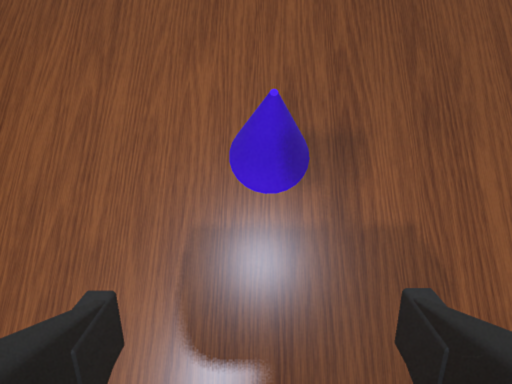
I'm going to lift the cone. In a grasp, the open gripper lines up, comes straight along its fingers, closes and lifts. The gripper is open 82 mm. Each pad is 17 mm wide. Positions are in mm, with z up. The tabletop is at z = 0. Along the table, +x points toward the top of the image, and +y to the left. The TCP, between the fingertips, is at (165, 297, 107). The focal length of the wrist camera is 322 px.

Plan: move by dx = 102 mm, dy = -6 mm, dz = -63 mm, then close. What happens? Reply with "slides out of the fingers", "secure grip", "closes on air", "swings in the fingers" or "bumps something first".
secure grip

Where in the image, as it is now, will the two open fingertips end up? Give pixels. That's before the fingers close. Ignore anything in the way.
(198, 120) and (340, 119)

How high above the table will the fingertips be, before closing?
44 mm

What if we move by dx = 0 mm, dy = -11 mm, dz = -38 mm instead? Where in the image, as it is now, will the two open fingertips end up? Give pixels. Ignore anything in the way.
(185, 311) and (385, 309)

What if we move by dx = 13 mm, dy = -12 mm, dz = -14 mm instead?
(175, 275) and (409, 273)

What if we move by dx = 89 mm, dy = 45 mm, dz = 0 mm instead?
(31, 66) and (247, 64)

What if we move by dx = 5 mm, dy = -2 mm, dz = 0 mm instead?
(128, 299) and (400, 297)
